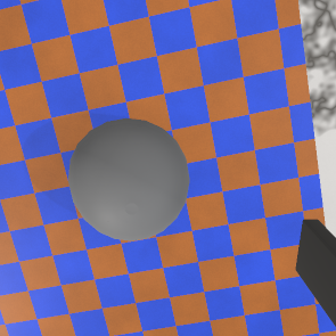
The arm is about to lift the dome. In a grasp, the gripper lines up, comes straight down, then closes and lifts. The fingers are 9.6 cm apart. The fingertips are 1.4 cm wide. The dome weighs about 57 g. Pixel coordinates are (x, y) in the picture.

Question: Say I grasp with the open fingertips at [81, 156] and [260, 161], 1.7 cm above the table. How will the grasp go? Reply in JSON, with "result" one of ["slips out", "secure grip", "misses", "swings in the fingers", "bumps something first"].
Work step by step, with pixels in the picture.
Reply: Way in: a finger hits the dome at [80, 171].
Answer: {"result": "bumps something first"}
